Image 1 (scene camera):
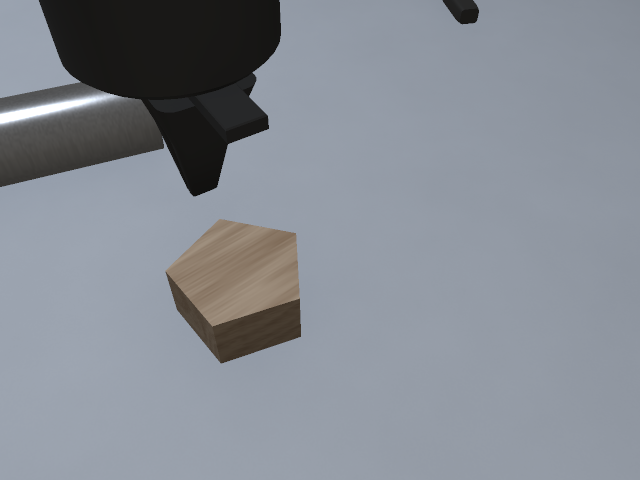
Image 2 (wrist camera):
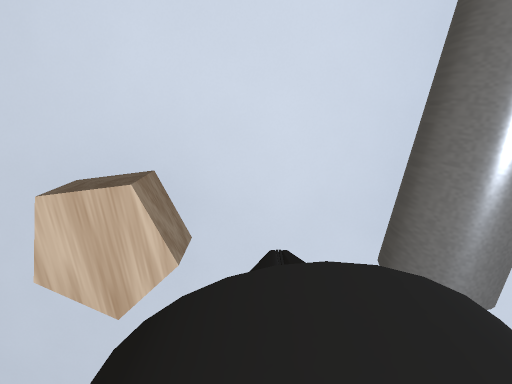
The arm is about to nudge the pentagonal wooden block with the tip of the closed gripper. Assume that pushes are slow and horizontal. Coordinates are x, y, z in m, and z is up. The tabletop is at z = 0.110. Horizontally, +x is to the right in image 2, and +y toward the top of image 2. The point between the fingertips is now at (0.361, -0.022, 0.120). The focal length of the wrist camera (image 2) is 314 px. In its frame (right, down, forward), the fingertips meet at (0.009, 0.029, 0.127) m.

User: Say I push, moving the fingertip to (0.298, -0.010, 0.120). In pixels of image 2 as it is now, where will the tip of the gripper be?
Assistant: (119, 235)

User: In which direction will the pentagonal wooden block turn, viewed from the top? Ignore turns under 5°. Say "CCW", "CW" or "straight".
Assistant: straight

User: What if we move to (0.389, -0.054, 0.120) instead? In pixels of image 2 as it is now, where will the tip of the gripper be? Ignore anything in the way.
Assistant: (341, 329)

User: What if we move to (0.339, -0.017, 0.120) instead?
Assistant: (225, 251)
